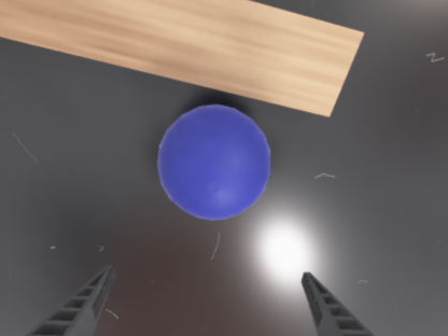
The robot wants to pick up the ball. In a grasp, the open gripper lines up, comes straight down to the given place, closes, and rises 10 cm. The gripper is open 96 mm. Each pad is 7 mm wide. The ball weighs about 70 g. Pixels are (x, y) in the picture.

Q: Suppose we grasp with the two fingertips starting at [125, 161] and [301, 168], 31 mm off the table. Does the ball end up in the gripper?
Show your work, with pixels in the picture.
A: Way in: clear.
The fingers overlap it by 30 mm from their tips.
Width at the pads: 60 mm
Once gripped, the pads press on it head-on.
Weight: about 70 g
Center of mass: [214, 164], 2 mm horizontally from the middle of where it's gripped
The pads can hold that.
Answer: Yes.
